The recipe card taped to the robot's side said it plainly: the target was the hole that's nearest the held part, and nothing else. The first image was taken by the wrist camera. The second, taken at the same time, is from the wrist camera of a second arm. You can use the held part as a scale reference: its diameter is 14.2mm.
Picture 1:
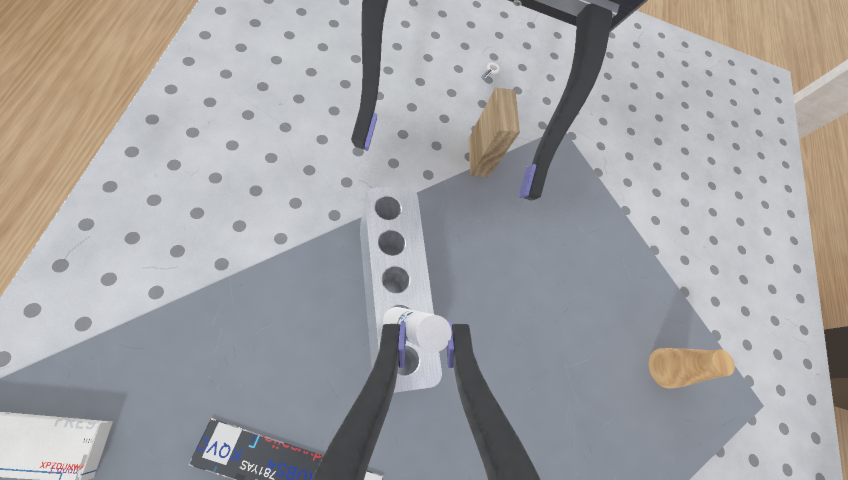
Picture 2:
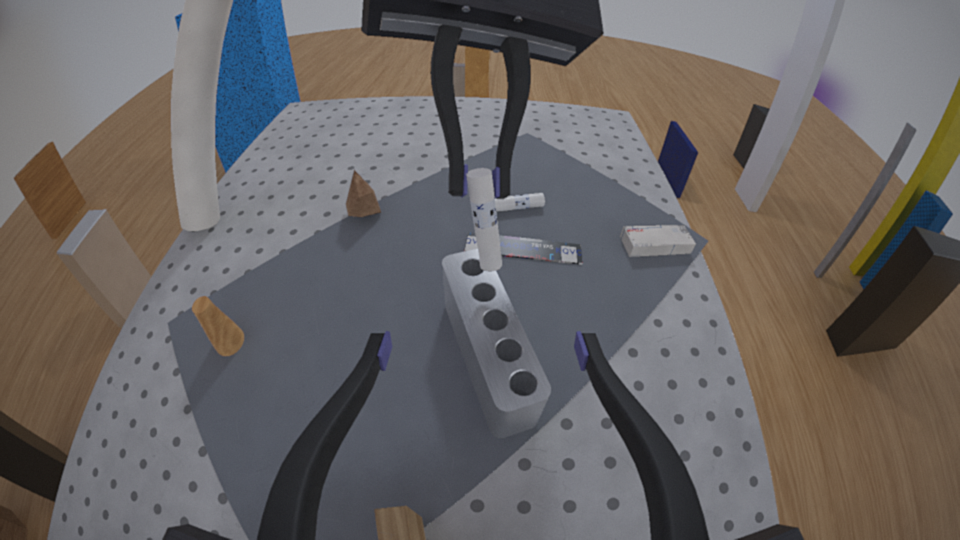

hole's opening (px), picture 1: (400, 318)
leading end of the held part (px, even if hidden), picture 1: (395, 320)
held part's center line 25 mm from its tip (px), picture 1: (407, 324)
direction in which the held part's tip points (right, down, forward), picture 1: [-0.30, 0.09, 0.95]
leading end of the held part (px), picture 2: (491, 266)
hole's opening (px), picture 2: (483, 291)
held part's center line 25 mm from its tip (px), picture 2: (486, 232)
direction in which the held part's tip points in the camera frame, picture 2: [0.12, 0.82, 0.57]
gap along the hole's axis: 19.7 mm
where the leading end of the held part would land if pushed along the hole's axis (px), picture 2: (490, 285)
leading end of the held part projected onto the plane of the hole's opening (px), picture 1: (390, 326)
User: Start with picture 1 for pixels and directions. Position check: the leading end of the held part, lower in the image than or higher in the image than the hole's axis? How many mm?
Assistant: 4.8 mm lower
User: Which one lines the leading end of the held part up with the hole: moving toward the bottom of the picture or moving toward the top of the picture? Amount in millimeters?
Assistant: 4.8 mm up
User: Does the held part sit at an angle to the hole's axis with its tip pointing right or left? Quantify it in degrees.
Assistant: 6° left
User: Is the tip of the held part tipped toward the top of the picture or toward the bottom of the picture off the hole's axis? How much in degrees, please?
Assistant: 14° up
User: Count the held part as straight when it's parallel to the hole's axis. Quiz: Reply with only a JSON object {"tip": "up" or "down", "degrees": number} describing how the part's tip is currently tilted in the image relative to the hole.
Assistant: {"tip": "up", "degrees": 14}
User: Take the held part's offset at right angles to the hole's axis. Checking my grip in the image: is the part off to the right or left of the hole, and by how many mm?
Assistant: Left, 5.4 mm
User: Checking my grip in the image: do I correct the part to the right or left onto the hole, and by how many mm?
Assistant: Right, 5.4 mm
